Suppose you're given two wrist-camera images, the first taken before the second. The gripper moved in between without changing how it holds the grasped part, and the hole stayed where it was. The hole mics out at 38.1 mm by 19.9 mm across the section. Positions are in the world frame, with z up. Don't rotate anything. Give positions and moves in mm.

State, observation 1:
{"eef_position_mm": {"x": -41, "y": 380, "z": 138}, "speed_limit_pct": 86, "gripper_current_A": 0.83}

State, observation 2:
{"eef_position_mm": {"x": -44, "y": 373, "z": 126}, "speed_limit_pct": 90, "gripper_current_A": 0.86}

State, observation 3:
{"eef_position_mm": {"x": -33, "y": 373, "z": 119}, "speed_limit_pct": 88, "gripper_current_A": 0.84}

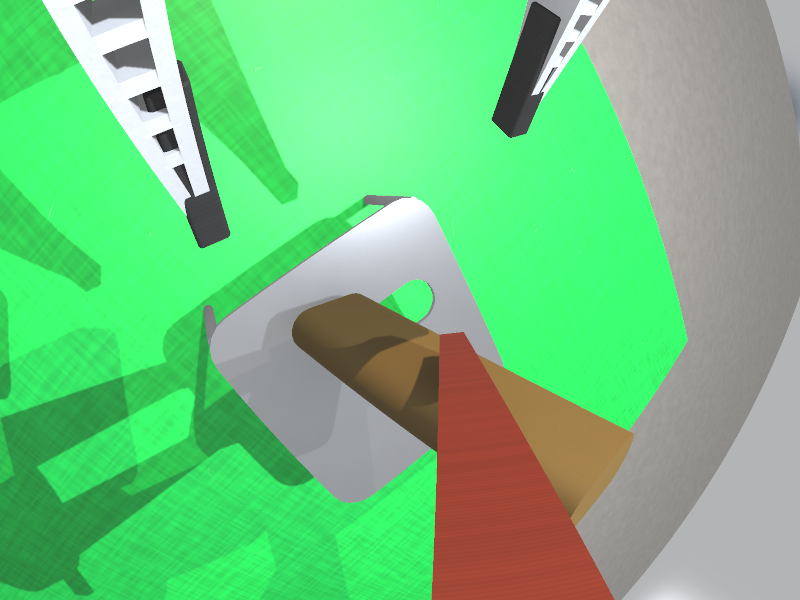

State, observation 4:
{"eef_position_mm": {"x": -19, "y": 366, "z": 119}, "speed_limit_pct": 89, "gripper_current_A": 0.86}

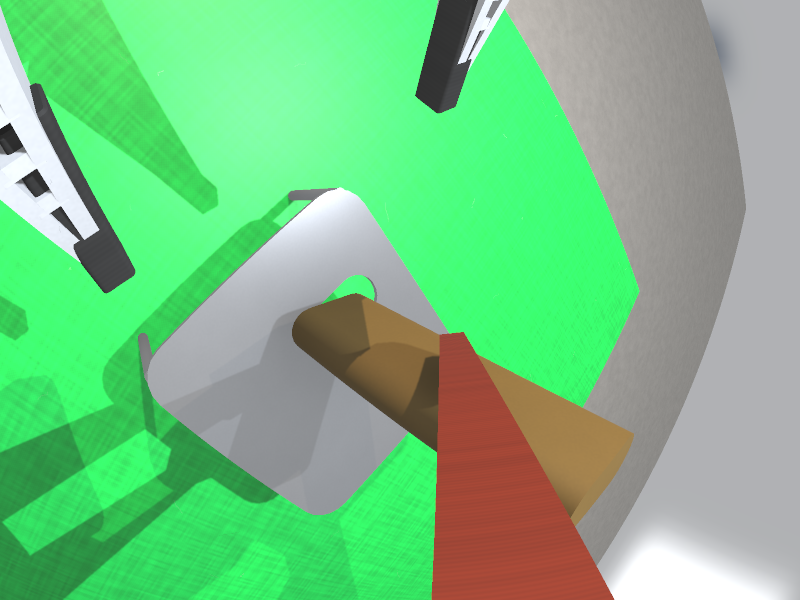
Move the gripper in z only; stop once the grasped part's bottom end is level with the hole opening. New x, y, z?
{"x": -19, "y": 366, "z": 110}
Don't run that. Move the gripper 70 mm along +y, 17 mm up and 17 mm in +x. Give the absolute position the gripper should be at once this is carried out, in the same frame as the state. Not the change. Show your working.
Now at {"x": -19, "y": 366, "z": 119}
Move by {"x": 17, "y": 70, "z": 17}
x: -19 + 17 = -2
y: 366 + 70 = 436
z: 119 + 17 = 136
So: {"x": -2, "y": 436, "z": 136}
